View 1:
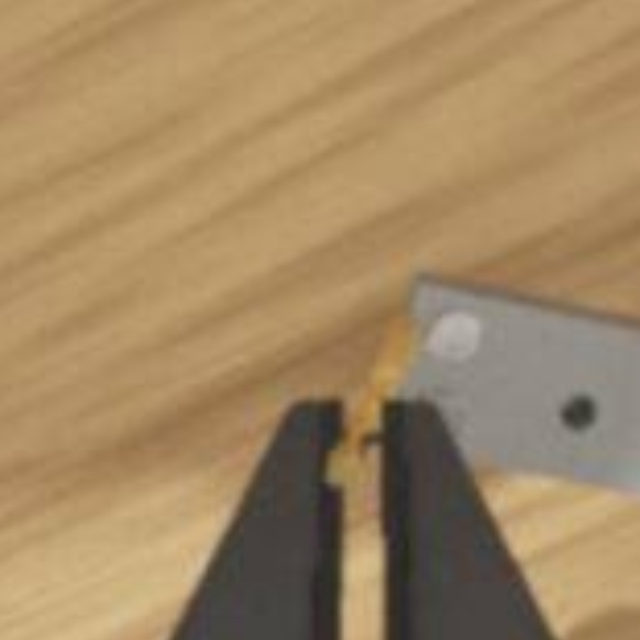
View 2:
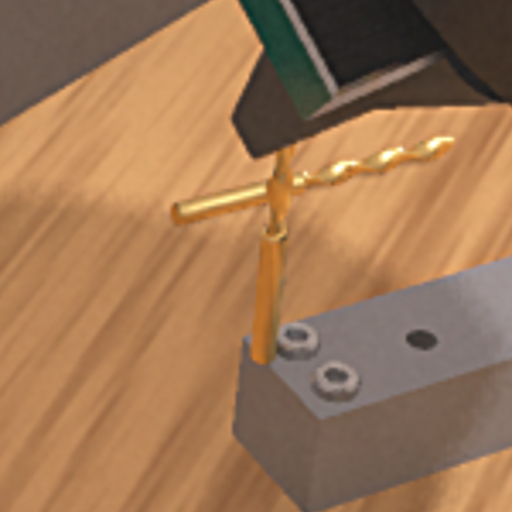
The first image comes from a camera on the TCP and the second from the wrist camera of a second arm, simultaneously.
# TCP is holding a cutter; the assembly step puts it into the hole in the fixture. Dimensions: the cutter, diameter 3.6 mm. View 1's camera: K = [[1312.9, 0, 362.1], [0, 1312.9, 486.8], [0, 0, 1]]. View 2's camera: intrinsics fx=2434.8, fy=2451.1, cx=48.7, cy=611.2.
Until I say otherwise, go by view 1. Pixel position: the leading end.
(410, 328)
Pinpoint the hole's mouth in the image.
(578, 412)
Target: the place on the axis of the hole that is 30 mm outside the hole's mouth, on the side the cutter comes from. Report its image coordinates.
(626, 476)
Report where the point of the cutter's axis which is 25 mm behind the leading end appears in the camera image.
(384, 386)
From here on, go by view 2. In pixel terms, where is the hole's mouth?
(421, 339)
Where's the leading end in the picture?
(263, 356)
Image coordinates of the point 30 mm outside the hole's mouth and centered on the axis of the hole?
(455, 152)
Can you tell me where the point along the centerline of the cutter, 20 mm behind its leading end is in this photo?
(273, 248)
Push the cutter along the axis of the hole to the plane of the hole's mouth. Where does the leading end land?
(263, 358)
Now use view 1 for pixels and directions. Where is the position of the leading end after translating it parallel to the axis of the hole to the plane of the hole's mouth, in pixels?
(409, 327)
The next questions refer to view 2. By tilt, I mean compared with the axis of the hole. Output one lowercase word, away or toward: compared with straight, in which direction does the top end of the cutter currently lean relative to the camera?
toward
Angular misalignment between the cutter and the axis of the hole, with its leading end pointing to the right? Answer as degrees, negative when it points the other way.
1
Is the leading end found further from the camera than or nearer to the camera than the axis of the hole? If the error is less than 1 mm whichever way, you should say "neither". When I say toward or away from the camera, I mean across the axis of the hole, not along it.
Nearer
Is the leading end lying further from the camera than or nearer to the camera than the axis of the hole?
Nearer
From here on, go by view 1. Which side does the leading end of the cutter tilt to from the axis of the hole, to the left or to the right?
Right
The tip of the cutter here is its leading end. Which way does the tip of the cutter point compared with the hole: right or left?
Right
